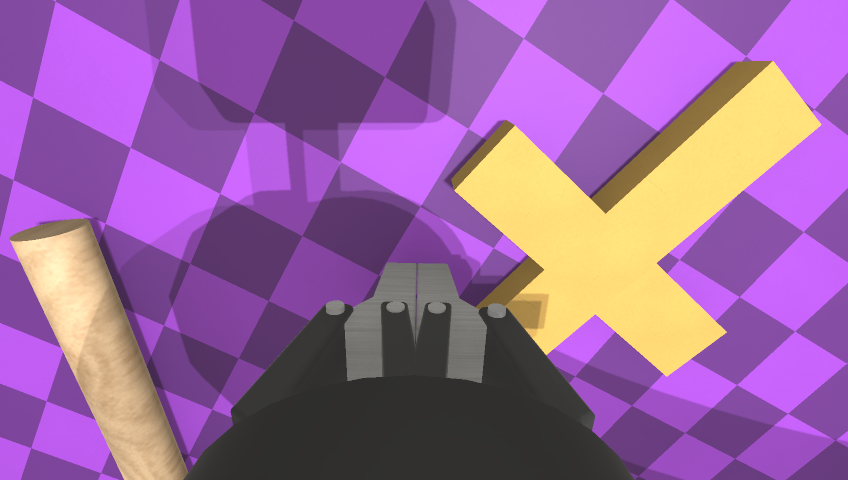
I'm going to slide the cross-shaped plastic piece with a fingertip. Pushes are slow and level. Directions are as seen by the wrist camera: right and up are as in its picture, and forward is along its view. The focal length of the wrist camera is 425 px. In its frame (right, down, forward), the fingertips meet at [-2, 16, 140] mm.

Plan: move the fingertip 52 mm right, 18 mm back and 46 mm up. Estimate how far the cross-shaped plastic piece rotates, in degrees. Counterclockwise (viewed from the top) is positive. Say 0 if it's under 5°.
-42

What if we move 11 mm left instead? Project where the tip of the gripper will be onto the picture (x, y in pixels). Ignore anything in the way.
[384, 287]
